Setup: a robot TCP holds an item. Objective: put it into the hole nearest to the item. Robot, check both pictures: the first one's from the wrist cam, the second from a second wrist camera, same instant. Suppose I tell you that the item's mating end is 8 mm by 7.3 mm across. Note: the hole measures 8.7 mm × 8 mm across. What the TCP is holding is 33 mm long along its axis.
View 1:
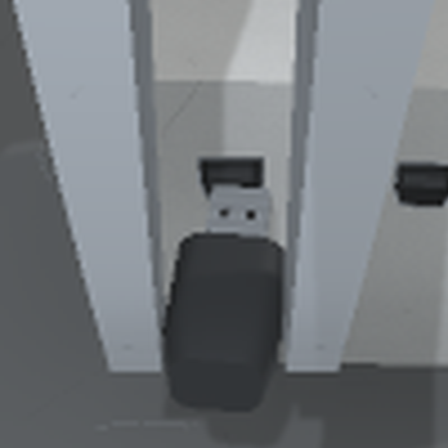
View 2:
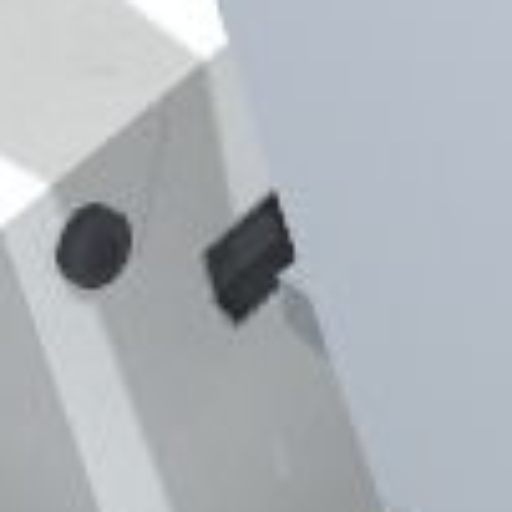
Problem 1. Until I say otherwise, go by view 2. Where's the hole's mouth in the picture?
[255, 258]

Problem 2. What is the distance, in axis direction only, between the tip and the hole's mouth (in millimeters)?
4.7

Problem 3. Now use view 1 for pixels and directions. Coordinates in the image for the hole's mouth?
[231, 179]

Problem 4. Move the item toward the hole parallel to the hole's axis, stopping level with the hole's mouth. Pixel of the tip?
[242, 184]

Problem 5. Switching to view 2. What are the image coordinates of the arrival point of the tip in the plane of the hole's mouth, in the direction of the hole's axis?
[271, 254]

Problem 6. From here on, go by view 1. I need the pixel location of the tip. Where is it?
[241, 205]

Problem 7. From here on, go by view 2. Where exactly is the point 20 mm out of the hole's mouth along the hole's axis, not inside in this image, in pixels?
[481, 382]

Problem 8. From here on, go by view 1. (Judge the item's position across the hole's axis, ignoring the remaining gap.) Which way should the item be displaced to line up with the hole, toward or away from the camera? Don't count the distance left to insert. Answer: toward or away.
toward

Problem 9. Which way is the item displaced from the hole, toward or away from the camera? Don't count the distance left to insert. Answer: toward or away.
away

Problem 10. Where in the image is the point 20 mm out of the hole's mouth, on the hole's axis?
[228, 279]

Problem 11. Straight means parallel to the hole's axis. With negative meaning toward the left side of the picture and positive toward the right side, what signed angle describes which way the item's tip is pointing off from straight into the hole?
+5°

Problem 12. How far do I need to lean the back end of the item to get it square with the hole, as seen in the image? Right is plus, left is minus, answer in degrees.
5°

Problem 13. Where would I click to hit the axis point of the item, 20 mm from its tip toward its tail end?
[226, 308]

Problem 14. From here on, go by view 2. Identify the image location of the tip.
[322, 281]
